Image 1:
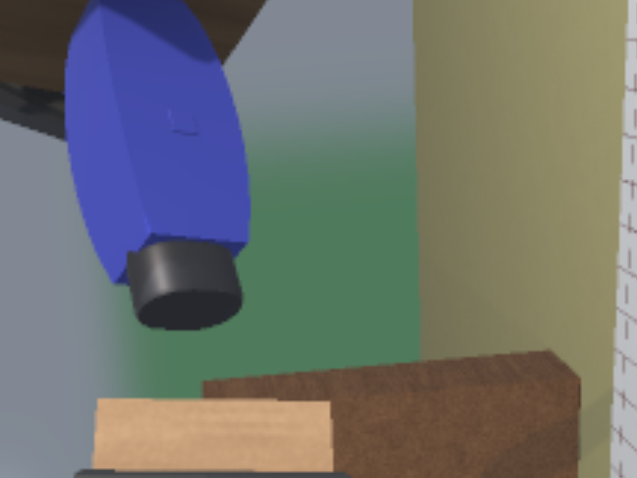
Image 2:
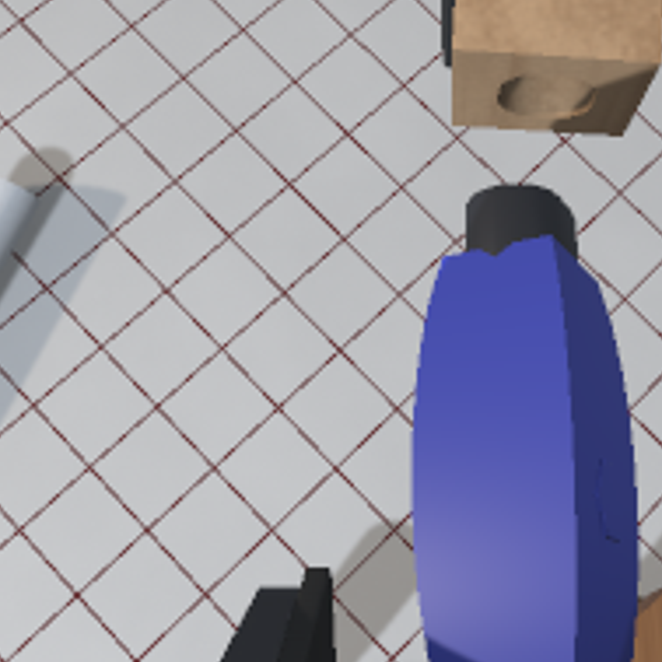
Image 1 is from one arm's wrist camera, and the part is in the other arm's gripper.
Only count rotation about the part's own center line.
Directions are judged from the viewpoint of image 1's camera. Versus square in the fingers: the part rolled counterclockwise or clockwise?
Clockwise
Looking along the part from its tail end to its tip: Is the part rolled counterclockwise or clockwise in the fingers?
Counterclockwise
